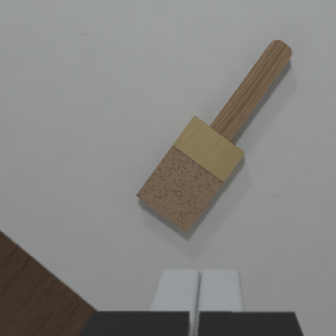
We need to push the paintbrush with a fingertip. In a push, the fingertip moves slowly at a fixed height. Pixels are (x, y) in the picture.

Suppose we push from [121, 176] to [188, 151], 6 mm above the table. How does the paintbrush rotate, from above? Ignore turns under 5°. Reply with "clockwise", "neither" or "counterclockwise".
counterclockwise
